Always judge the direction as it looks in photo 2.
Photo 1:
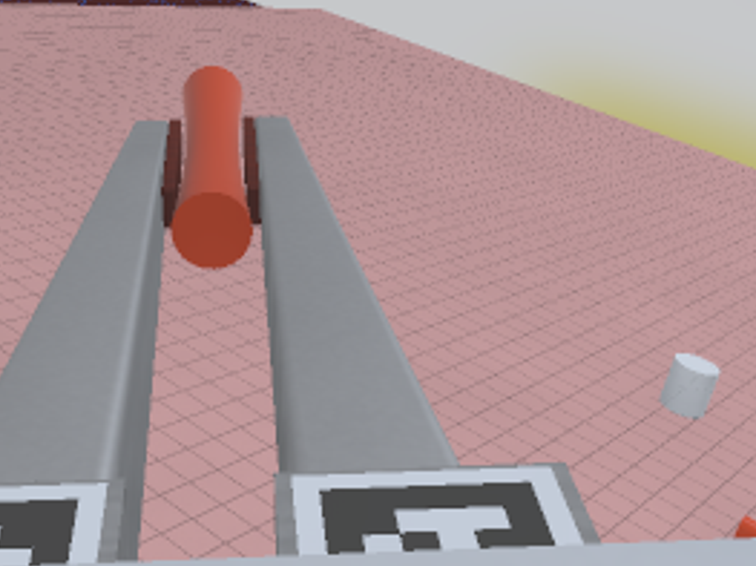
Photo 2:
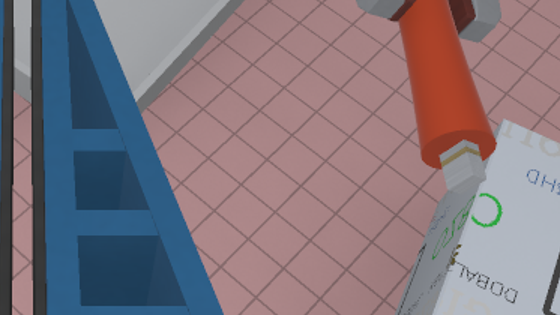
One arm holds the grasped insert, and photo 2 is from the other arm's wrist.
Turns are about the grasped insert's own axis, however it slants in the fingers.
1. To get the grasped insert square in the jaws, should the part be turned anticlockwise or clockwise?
anticlockwise
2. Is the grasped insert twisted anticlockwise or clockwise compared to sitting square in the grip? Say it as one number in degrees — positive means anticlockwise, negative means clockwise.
-9
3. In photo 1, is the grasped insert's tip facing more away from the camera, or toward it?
away
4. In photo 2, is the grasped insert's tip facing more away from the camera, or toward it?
toward
